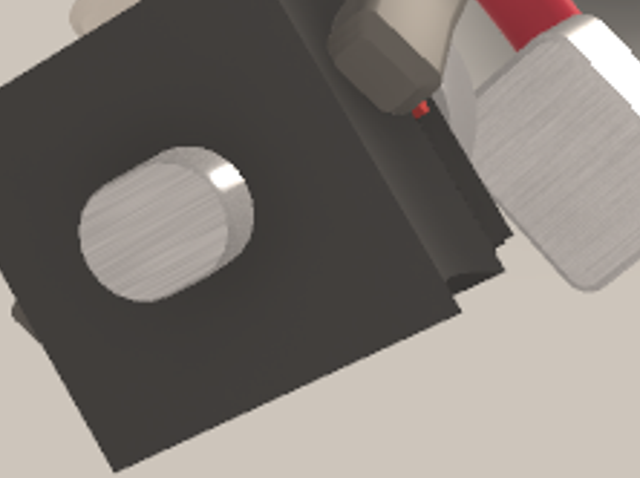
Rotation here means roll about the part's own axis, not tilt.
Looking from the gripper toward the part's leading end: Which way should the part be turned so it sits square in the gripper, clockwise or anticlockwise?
clockwise
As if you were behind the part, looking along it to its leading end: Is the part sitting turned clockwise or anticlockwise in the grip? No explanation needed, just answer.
anticlockwise
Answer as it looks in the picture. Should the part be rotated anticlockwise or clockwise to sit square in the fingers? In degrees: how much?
anticlockwise, 10°
